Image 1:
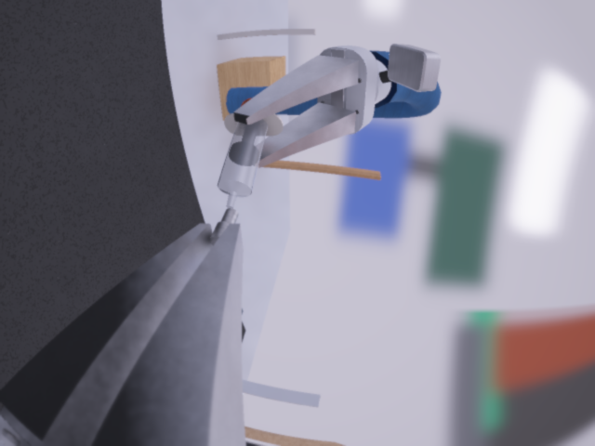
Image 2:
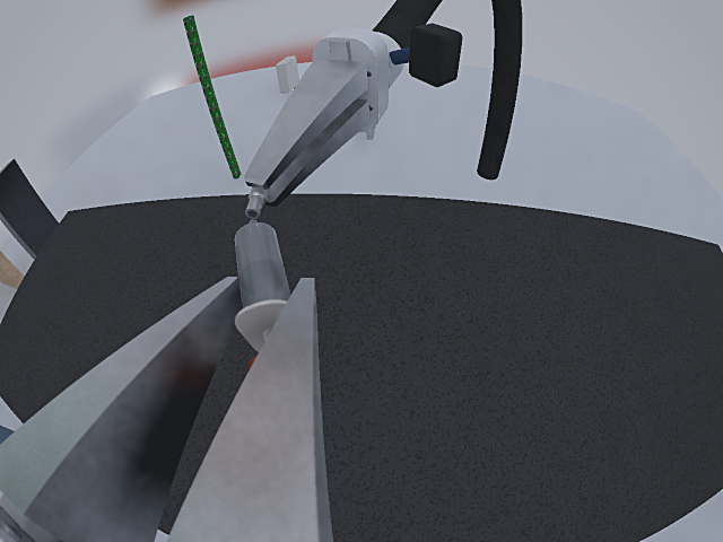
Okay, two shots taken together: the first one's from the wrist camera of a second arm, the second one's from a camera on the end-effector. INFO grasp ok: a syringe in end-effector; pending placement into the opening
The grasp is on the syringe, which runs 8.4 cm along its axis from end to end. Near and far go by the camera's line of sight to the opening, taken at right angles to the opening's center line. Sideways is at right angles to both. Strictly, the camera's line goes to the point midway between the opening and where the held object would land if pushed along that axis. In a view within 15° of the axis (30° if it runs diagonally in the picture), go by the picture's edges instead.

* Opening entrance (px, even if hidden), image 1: (232, 213)
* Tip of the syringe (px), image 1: (229, 207)
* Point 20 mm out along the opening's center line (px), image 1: (241, 191)
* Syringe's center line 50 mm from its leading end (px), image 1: (247, 143)
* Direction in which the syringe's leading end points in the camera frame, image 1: [-0.12, 0.93, -0.36]
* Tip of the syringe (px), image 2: (253, 222)
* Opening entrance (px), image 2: (252, 213)
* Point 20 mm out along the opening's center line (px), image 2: (243, 241)
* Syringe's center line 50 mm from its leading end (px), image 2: (265, 295)
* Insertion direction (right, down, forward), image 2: [0.01, -0.82, 0.57]
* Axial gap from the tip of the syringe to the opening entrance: 4.1 mm
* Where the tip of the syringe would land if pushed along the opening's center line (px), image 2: (254, 217)
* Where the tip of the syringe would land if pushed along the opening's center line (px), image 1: (227, 212)

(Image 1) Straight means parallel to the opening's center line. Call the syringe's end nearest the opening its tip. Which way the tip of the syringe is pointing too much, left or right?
It points too much to the right.

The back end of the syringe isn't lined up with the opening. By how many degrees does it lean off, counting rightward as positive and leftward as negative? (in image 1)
-9°

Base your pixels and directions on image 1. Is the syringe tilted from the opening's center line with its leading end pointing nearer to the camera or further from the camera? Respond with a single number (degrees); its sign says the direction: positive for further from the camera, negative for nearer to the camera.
18

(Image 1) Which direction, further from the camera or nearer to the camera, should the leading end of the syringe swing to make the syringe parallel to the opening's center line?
Nearer

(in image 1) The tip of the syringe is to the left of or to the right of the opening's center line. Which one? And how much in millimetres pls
Left, 2.7 mm
